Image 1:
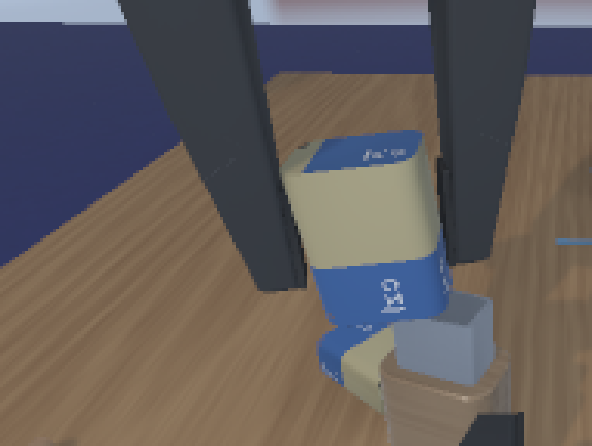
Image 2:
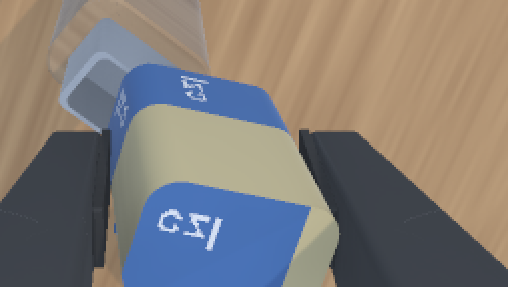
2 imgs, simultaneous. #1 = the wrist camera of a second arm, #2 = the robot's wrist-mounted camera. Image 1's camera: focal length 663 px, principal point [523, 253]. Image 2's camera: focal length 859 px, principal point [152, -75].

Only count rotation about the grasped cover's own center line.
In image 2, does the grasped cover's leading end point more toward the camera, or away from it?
Away
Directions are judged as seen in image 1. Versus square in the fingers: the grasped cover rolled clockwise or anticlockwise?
Clockwise
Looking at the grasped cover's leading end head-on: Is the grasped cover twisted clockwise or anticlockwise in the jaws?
Anticlockwise
